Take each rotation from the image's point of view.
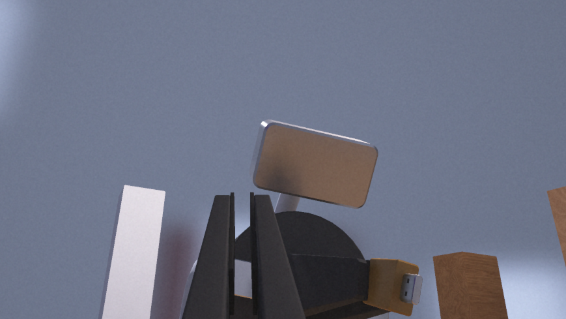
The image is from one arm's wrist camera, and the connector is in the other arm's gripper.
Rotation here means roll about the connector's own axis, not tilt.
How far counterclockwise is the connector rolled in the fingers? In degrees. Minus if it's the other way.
-5.1
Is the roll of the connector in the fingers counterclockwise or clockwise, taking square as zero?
Clockwise
